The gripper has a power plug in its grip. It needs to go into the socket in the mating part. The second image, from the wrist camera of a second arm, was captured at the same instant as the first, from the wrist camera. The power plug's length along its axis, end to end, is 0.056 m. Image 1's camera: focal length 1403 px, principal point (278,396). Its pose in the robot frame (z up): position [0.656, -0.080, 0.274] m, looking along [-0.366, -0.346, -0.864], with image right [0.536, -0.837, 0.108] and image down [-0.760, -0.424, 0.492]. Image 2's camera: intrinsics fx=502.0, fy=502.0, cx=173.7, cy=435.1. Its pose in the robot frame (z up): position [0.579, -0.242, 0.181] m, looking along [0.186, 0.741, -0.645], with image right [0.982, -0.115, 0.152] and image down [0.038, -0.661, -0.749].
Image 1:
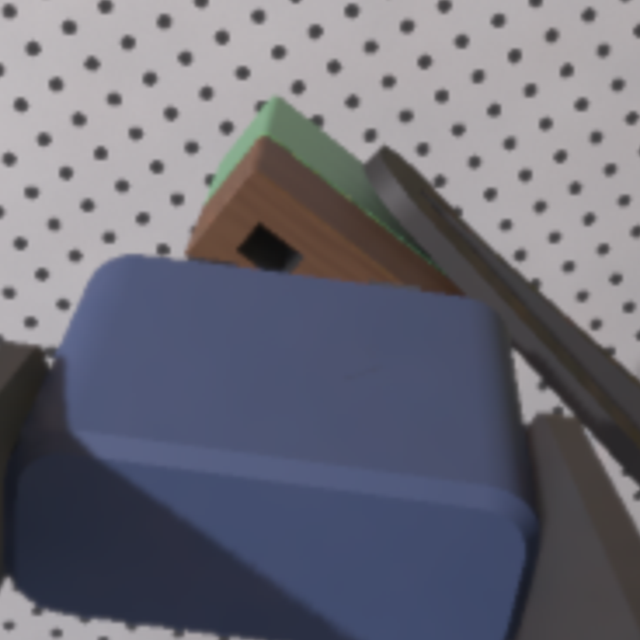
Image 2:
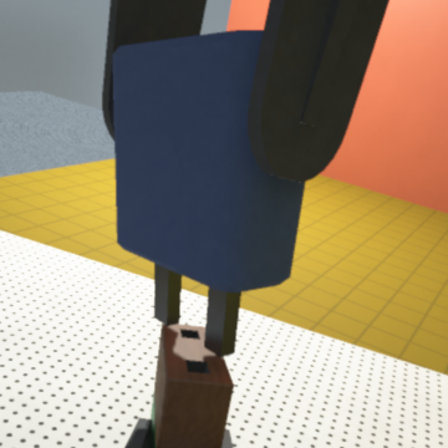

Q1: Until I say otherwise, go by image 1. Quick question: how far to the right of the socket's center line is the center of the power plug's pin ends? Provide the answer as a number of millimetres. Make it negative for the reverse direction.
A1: -5
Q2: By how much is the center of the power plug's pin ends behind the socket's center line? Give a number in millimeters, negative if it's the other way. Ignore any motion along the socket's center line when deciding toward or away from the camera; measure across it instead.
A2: -3
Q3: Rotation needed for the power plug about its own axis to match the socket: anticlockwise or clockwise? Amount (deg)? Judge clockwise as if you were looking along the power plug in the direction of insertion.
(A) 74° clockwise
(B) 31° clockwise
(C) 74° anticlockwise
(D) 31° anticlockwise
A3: B
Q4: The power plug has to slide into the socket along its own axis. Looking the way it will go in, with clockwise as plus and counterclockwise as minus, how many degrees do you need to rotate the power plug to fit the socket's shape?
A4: +31°
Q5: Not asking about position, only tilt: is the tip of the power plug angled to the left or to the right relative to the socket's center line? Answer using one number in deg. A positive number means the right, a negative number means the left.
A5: 0
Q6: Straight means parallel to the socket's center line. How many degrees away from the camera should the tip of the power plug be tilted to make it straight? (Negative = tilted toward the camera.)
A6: 6°
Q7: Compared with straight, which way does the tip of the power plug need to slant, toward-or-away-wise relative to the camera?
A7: Away from the camera
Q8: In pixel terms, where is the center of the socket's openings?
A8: (341,308)
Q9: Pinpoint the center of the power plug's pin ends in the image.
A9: (302,284)
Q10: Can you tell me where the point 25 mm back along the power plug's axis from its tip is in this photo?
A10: (288,385)
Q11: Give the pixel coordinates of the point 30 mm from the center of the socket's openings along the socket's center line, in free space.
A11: (335,407)
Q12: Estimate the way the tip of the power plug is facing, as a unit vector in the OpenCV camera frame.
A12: [0.07, -0.49, 0.87]
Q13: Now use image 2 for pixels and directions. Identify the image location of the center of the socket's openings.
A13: (193,349)
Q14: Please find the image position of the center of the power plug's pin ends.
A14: (191,336)
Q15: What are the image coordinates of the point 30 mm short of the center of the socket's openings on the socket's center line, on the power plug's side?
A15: (214,210)
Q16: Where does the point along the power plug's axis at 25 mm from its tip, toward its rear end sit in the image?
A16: (197,226)
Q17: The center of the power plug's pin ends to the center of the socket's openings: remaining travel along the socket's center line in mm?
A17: 1 mm
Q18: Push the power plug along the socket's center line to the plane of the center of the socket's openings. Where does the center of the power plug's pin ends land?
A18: (190,340)
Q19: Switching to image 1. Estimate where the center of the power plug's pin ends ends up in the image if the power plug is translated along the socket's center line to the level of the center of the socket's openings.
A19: (302,281)
